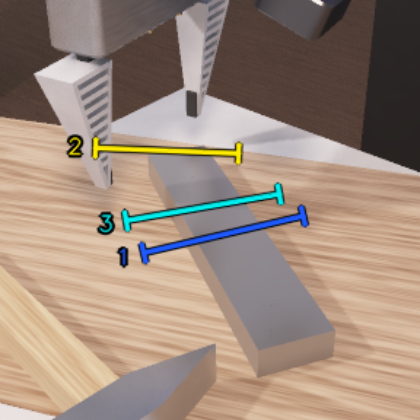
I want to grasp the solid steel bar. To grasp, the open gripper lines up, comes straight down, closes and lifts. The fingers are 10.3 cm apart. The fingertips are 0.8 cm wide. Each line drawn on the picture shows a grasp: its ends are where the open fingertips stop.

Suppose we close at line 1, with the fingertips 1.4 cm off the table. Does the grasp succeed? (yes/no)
yes
